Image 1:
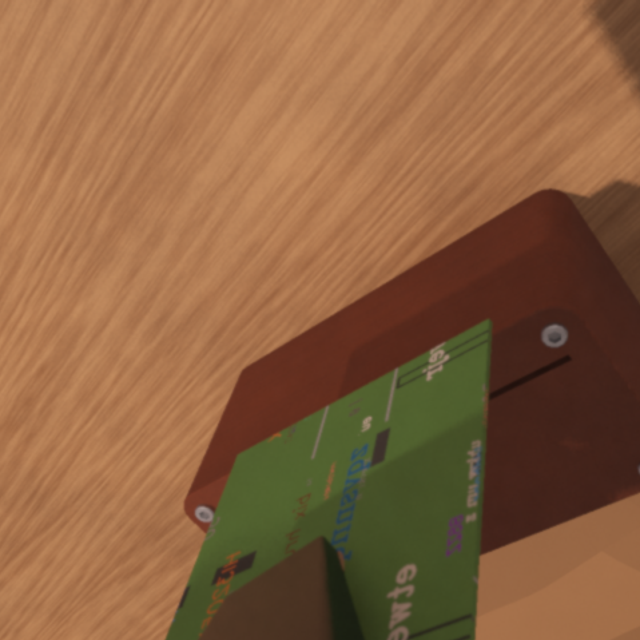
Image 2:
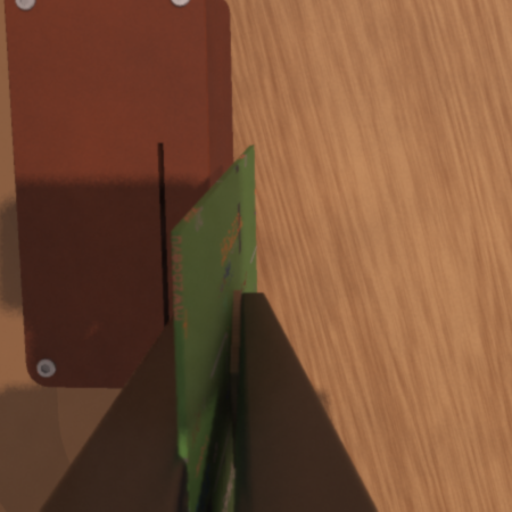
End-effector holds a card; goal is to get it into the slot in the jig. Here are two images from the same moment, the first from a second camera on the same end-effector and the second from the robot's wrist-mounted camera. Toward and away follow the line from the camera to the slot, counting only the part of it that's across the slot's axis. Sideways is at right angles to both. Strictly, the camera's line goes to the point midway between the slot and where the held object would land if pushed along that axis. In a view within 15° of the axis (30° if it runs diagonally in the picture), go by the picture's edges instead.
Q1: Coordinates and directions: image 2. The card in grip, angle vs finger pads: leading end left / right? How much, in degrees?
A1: Right, 5 deg
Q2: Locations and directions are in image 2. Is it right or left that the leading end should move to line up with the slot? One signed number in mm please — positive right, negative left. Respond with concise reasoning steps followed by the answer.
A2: Leading end at (254,271), slot at (164,257)
Gap along the axis ≈ 17.6 mm
Pushed straight in, it lands at (260,252)
Its miss has a component of 81.4 px right
Scale that way ≈ 4.24 px/mm
Offset = 81.4 / 4.24 = 19.2 mm
Answer: -19.2
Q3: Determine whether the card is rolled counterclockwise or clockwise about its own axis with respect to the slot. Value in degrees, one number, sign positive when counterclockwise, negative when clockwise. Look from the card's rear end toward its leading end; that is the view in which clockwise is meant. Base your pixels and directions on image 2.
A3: 0
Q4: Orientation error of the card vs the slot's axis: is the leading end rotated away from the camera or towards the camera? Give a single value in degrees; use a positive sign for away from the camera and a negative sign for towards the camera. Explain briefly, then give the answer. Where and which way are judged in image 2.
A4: Leading end at (254,271)
50 mm back along its center line: (226,361)
If it were straight, that would be at (227,361)
The difference has a component of 0.1 px away from the camera
At about 6.52 px/mm, that's 0.1 / 6.52 = 0.0 mm
Its rear end leans asin(0.0 / 50) = 0° that way
Answer: 0
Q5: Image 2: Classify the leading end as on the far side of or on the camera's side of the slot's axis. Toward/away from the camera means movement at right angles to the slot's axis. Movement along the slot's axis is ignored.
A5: Camera's side
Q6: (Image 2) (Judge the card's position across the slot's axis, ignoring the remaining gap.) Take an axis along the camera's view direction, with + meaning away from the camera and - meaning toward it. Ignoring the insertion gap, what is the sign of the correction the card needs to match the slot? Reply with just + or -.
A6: +
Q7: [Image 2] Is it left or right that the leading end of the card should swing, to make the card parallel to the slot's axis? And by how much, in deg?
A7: 0 deg
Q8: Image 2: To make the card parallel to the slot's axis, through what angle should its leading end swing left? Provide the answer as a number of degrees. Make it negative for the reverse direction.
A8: 0
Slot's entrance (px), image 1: (444,419)
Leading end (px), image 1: (354,393)
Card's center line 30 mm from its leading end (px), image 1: (322,517)
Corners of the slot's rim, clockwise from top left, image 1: (337,468), (563,356), (567,362), (342,472)
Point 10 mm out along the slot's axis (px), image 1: (440,452)
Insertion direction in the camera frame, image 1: [0.16, -0.60, 0.79]
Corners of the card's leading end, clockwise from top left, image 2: (250,151), (254,151), (259,387), (255,387)
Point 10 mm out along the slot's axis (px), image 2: (155,267)
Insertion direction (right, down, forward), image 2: [0.07, -0.13, 0.99]
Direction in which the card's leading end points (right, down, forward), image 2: [0.07, -0.13, 0.99]
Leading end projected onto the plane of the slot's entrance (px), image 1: (368,337)
